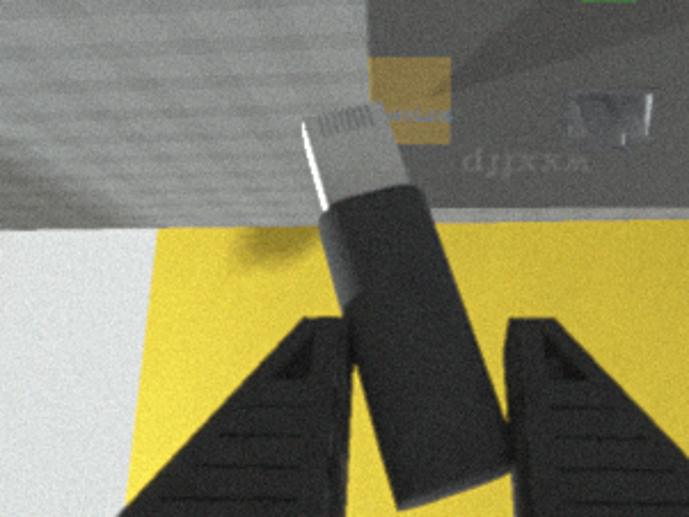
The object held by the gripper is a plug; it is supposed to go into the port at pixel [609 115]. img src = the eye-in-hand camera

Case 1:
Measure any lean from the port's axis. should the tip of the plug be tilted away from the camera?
yes
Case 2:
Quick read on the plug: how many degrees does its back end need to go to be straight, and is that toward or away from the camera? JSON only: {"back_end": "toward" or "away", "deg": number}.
{"back_end": "toward", "deg": 31}
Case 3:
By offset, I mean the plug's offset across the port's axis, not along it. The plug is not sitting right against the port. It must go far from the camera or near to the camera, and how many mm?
Far from the camera, by 7.9 mm.
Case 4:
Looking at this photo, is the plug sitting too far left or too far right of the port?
It's sitting too far left.
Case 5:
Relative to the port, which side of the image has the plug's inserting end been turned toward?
Left
